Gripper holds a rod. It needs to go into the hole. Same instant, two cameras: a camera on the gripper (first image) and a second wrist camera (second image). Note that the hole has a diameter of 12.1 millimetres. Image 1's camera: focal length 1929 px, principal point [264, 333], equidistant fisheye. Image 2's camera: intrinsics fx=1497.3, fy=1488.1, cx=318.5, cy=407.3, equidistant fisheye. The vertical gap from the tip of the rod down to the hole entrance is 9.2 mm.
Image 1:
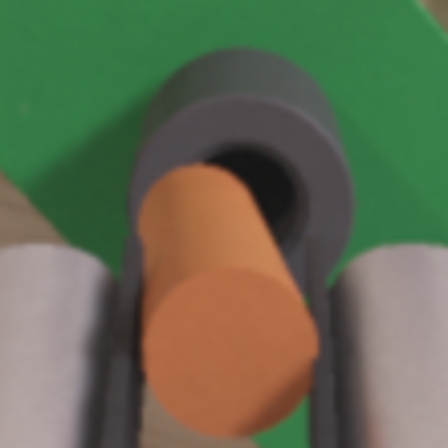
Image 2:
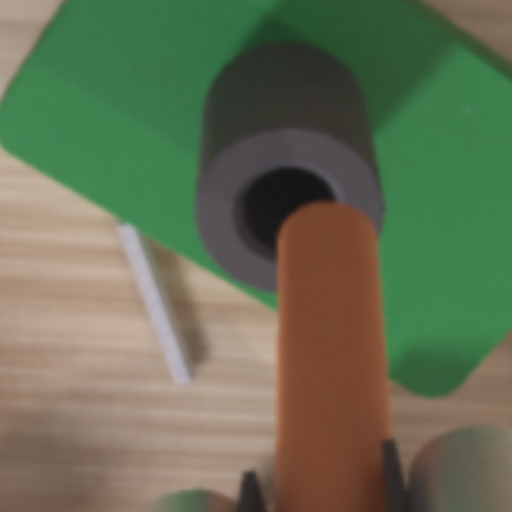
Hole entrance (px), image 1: [241, 207]
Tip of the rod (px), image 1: [197, 224]
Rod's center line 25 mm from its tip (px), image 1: [208, 264]
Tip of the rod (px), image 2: [327, 243]
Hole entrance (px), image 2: [289, 213]
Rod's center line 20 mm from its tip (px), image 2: [331, 344]
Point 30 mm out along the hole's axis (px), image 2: [296, 334]
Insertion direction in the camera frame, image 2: [-0.04, -0.55, 0.83]
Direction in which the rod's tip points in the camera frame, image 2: [-0.01, -0.64, 0.77]
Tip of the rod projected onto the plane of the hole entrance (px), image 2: [324, 209]
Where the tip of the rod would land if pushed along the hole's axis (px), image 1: [199, 202]

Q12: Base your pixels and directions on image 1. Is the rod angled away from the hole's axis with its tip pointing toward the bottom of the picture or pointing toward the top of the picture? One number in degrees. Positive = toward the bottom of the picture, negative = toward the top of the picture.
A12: 6

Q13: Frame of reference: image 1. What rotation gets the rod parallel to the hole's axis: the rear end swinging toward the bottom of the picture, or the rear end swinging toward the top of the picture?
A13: Down

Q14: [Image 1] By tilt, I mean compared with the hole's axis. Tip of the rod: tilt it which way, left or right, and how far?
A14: 3° to the right

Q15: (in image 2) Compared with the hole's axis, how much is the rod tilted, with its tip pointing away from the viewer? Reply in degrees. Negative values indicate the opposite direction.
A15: -7

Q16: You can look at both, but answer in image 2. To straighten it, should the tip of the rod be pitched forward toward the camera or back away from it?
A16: The tip should be pitched back away from the camera.
